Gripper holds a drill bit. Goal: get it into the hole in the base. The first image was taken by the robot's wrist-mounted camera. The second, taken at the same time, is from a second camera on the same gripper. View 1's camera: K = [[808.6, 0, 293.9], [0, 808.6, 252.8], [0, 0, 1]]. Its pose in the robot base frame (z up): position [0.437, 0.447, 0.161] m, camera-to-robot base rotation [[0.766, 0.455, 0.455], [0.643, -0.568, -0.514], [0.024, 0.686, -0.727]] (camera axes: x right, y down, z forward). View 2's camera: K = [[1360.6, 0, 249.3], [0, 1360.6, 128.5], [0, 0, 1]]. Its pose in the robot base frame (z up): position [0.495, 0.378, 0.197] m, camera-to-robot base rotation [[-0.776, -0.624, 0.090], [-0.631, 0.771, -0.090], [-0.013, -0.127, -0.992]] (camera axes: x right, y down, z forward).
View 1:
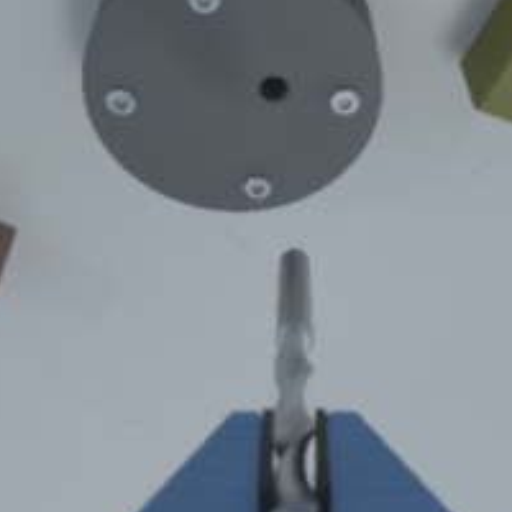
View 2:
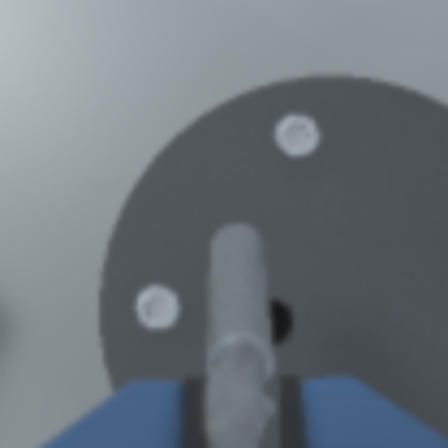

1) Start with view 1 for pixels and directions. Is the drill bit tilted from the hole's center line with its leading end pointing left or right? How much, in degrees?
1° right

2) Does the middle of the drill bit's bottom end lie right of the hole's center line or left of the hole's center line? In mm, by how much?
3 mm right

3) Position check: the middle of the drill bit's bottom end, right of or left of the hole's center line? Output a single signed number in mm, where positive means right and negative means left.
3

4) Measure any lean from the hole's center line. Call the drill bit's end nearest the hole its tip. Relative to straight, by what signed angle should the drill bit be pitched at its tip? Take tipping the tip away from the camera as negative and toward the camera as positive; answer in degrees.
+21°

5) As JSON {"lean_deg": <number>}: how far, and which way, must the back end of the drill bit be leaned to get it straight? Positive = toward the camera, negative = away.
{"lean_deg": -21}

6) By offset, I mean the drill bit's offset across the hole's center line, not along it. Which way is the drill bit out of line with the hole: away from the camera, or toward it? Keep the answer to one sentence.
It is out of line away from the camera.

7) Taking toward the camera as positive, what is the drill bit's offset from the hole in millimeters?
-8 mm
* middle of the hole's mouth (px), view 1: [273, 89]
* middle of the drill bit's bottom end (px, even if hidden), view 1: [294, 261]
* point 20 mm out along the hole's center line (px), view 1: [274, 148]
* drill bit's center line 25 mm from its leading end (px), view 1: [294, 329]
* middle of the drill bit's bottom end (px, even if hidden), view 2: [237, 247]
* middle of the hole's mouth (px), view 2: [270, 322]
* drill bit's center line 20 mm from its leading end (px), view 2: [239, 324]
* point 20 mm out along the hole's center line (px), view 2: [271, 325]
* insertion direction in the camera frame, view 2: [0.01, 0.13, 0.99]
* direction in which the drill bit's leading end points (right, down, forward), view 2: [-0.02, -0.24, 0.97]
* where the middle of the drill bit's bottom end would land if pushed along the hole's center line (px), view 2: [244, 260]
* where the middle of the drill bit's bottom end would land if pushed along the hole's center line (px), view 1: [289, 123]

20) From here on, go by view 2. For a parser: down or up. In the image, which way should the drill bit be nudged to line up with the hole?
down

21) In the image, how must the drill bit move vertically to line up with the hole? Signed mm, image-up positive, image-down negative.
-8 mm
